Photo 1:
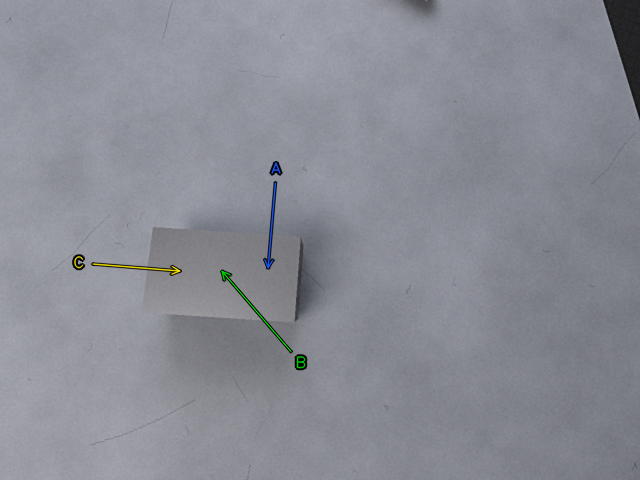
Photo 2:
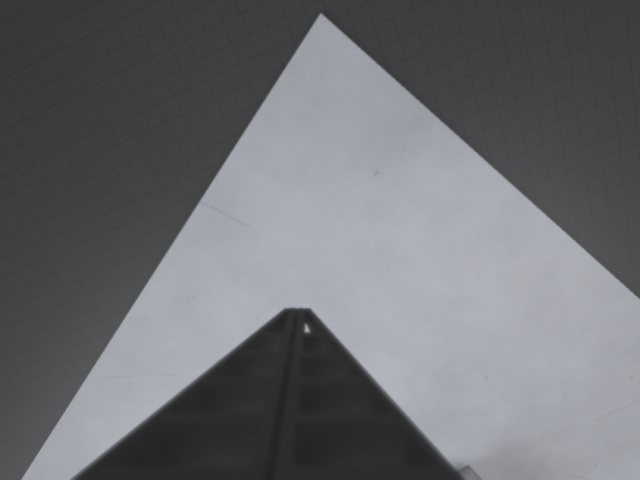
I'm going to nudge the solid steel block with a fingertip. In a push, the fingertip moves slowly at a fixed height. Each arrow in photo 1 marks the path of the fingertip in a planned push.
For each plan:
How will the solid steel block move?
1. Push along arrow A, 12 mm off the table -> It slides, and turns clockwise by about 30° (seen from above).
